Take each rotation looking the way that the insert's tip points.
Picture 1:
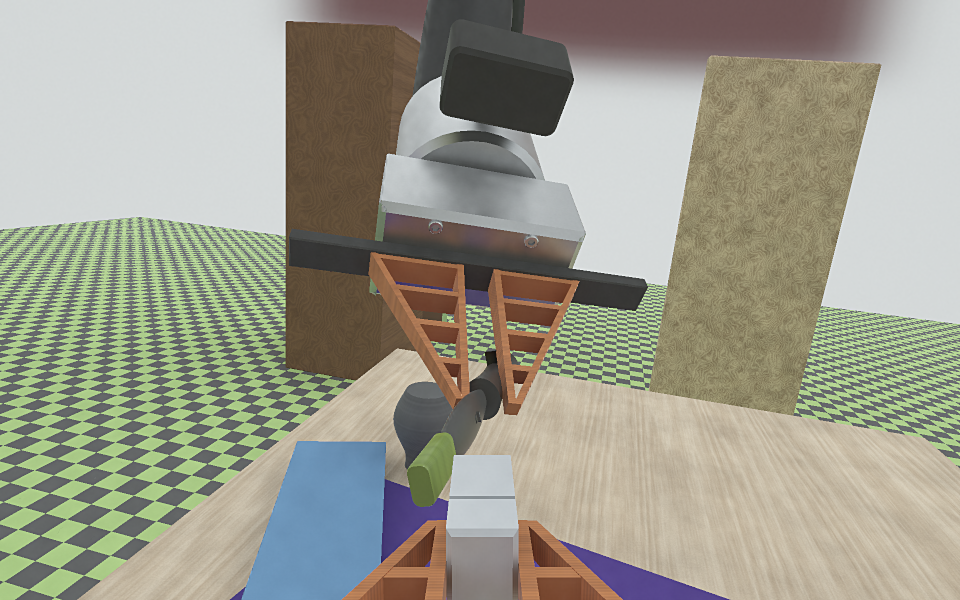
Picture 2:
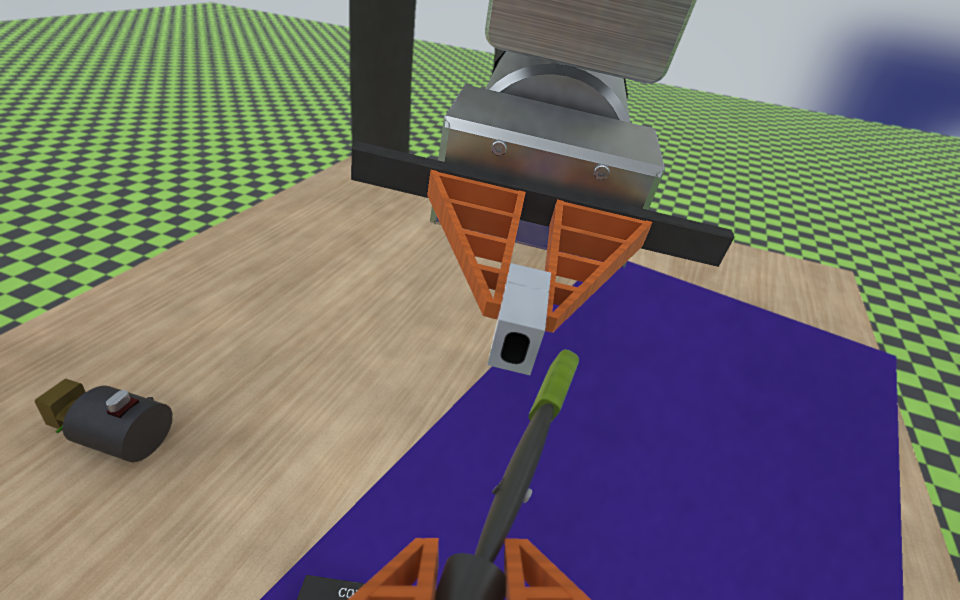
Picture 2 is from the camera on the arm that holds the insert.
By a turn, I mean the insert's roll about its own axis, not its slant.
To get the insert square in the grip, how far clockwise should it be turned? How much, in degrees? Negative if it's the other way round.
-21
